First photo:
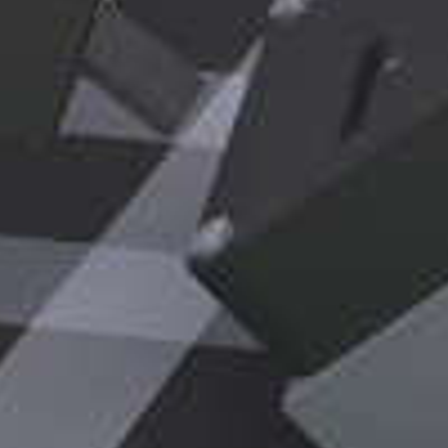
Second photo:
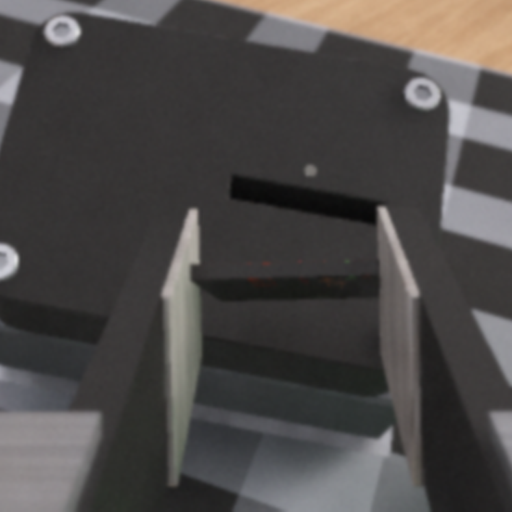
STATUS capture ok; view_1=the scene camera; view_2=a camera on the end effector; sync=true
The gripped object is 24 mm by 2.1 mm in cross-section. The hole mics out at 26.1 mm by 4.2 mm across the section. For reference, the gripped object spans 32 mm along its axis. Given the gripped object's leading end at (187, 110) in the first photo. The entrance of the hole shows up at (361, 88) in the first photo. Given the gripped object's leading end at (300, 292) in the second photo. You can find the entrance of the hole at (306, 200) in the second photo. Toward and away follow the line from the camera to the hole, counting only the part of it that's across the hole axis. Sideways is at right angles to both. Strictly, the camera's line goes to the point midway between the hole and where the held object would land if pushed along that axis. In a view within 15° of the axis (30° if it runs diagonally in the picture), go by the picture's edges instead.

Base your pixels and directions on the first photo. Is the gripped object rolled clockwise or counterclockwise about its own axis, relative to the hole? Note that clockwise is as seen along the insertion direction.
Counterclockwise
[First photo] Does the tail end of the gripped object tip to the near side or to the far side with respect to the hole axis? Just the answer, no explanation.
Far side
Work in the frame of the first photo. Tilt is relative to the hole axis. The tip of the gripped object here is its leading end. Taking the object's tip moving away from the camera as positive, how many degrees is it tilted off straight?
-12.2°
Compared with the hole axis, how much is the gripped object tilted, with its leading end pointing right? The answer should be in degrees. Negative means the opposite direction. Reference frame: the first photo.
+7.1
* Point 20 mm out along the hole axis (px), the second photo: (320, 155)
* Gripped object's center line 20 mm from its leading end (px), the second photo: (290, 279)
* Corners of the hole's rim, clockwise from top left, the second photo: (231, 174), (384, 202), (382, 226), (227, 197)
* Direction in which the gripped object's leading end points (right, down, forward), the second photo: [0.15, 0.33, 0.93]
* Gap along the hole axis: 10.8 mm
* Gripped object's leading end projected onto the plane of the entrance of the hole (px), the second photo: (293, 311)
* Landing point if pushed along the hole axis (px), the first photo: (245, 171)
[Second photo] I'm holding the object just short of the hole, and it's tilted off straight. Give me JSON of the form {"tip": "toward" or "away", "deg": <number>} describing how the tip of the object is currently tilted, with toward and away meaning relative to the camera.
{"tip": "away", "deg": 12.9}
